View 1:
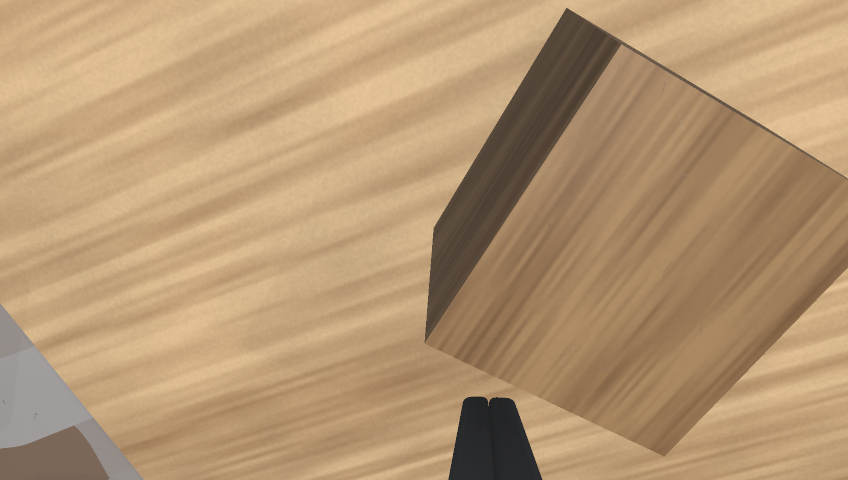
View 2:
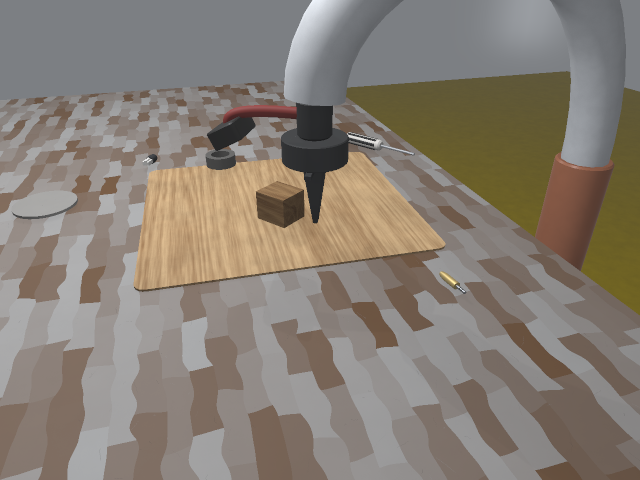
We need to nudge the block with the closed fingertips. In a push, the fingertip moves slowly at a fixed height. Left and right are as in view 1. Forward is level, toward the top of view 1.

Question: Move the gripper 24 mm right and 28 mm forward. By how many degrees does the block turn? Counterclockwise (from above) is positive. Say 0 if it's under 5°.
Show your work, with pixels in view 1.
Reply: The push goes from [488, 405] to [614, 301].
In view 1, it goes mostly right.
The center of mass is at [613, 221]. Projected to the push's height, it's at [596, 191].
The push's line passes below the center of mass.
Pushing right, below the center of mass, turns it counterclockwise.
Answer: 22
